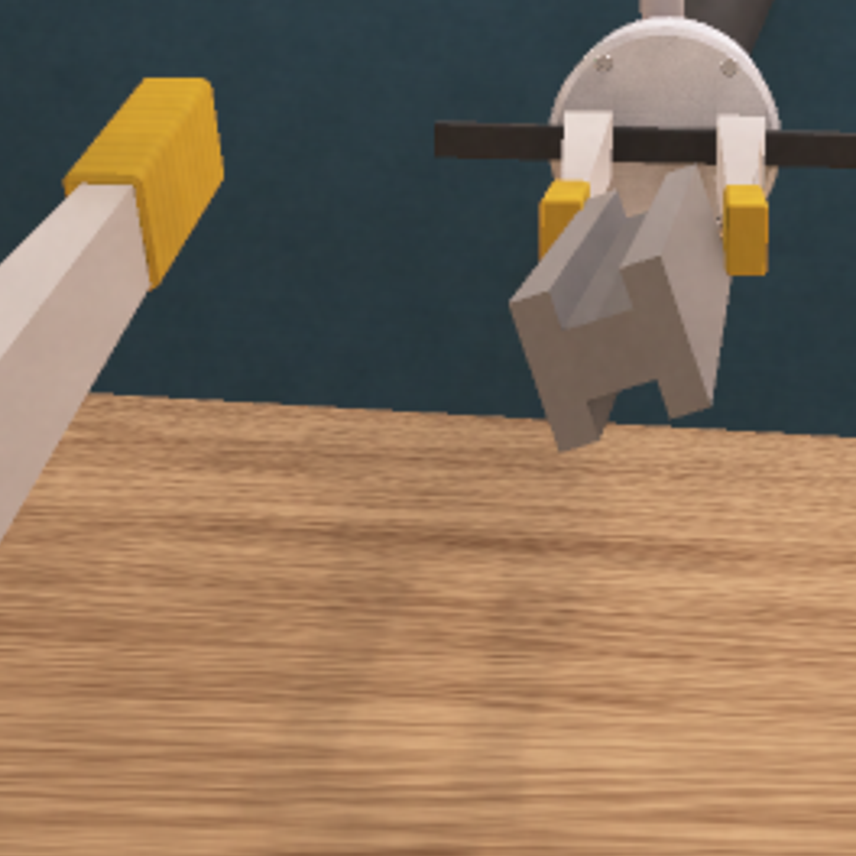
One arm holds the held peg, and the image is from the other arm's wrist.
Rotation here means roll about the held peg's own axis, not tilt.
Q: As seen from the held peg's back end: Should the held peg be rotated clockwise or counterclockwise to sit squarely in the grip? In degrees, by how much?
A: 20 degrees counterclockwise

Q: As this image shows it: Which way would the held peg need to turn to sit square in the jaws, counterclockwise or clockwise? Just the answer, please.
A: Clockwise
